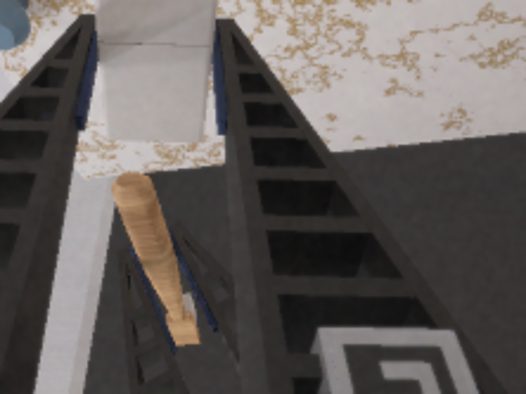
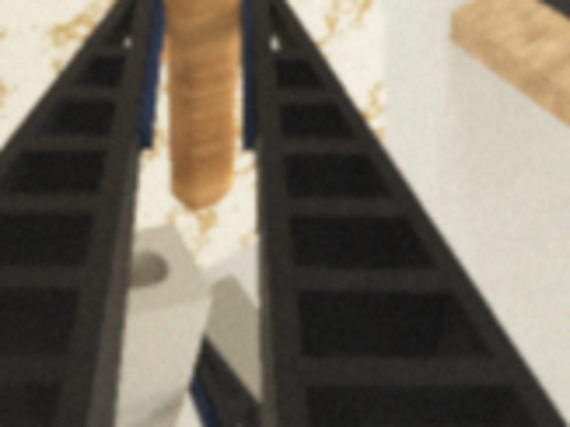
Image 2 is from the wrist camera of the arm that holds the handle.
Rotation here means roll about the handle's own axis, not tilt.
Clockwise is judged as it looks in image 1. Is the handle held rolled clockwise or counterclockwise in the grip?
clockwise

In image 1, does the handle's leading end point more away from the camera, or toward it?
toward

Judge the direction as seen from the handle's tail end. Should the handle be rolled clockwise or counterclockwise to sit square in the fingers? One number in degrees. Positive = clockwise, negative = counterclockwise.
24

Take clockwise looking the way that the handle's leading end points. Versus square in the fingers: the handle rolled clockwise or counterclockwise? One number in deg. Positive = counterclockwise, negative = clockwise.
24

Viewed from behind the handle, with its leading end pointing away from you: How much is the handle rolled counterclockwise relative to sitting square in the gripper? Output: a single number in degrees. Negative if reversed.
24
